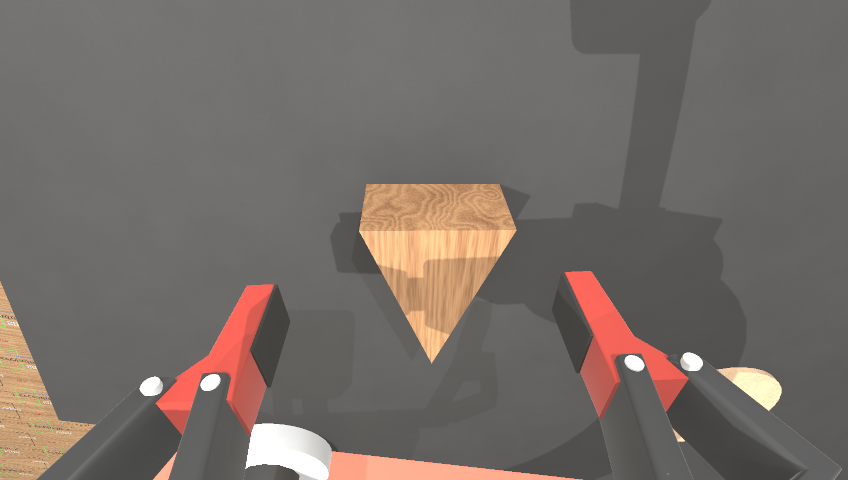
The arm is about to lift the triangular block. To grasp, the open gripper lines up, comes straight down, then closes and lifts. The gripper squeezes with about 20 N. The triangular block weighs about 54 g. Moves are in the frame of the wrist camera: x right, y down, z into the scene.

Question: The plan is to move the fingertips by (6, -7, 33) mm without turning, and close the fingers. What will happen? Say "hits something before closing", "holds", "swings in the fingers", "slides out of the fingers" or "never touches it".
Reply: holds

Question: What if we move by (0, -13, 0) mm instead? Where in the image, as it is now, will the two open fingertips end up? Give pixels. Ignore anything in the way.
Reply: (284, 266) and (556, 255)

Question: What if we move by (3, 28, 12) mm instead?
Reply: (302, 373) and (552, 361)

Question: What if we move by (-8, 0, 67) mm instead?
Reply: (314, 282) and (497, 274)

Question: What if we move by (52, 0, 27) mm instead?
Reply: (432, 292) and (658, 282)

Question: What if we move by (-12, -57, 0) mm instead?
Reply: (248, 139) and (520, 129)

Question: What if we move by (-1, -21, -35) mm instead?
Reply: (234, 243) and (597, 229)

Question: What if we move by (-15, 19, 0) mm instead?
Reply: (241, 358) and (513, 346)

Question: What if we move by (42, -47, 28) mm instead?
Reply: (408, 180) and (634, 171)
